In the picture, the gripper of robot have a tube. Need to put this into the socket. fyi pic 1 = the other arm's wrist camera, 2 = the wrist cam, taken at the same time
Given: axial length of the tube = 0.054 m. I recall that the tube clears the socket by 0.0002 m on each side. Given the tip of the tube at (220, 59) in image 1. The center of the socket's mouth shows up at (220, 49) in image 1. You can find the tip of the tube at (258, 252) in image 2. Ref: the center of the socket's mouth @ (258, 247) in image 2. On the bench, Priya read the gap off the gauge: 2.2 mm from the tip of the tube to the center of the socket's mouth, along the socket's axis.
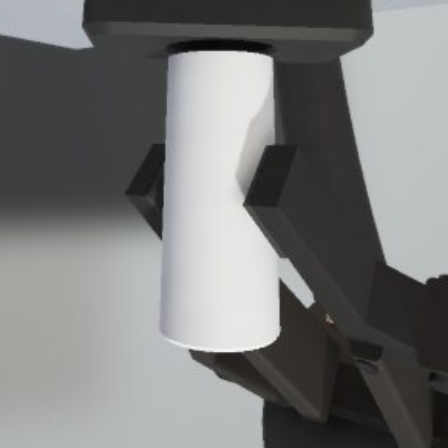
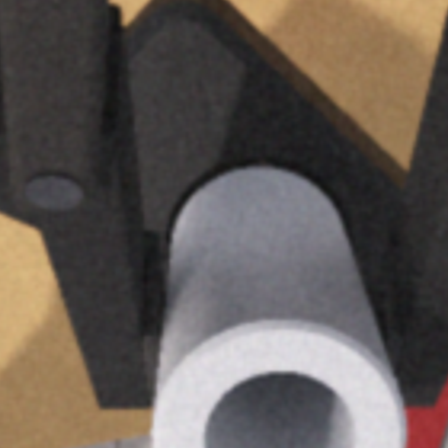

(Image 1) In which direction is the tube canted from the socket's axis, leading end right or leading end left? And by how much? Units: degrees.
0 deg
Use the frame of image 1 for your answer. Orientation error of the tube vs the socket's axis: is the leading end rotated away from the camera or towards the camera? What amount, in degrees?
0 deg
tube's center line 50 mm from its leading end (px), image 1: (219, 308)
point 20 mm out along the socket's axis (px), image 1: (220, 140)
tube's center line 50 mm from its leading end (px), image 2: (277, 419)
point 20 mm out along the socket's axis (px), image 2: (263, 299)
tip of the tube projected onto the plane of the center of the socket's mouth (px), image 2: (258, 247)
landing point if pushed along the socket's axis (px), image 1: (220, 49)
